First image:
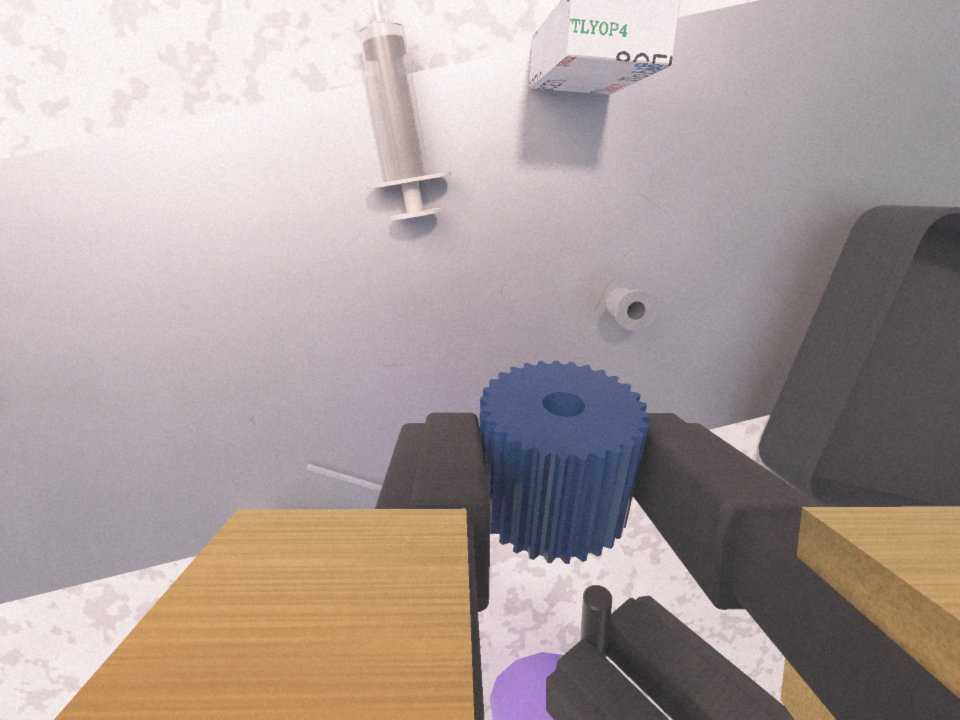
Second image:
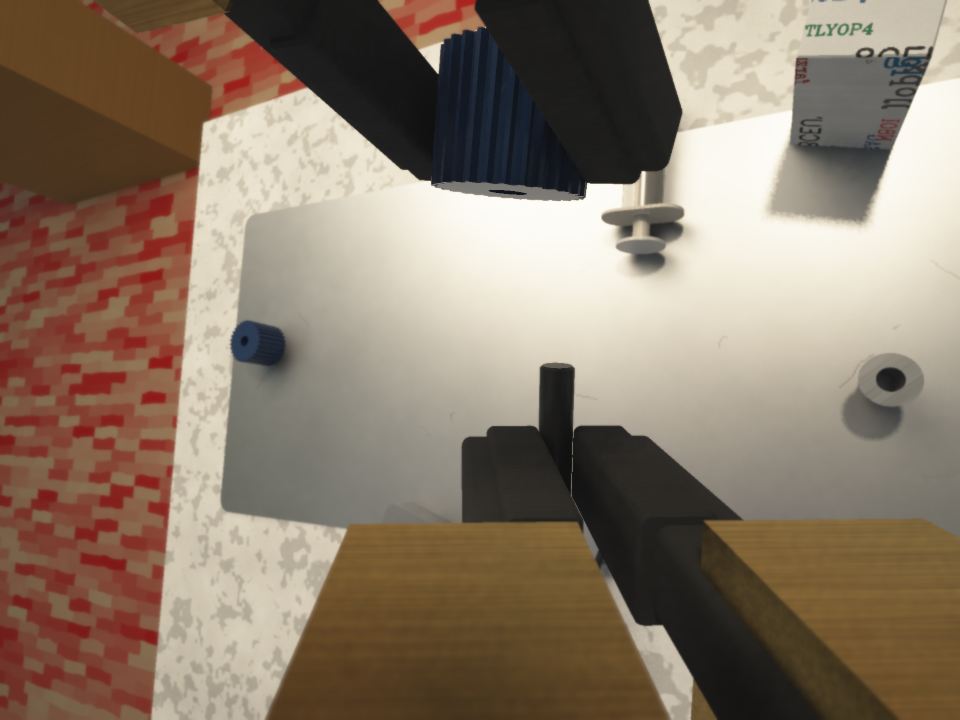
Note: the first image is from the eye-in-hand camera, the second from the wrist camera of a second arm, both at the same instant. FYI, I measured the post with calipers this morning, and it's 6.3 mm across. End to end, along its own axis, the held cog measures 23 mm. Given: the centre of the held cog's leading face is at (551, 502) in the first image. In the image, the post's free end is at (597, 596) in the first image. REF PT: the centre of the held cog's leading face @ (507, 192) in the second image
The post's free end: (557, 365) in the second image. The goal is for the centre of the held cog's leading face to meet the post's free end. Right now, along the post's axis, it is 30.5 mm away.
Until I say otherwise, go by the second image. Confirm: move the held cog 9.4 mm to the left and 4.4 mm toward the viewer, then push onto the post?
No. That move goes the wrong way. Swing the held cog's rear end 5° to the left, pivoting on its leading end. Shift the held cog 9.4 mm to the right and 4.4 mm toward the viewer. Then guide it straight on.
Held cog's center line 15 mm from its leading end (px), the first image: (559, 439)
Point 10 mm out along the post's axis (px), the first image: (600, 566)
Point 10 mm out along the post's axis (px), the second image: (558, 309)
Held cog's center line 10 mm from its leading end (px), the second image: (513, 133)
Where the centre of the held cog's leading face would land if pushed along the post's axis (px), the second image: (505, 360)
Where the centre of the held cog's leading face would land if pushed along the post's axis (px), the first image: (550, 601)
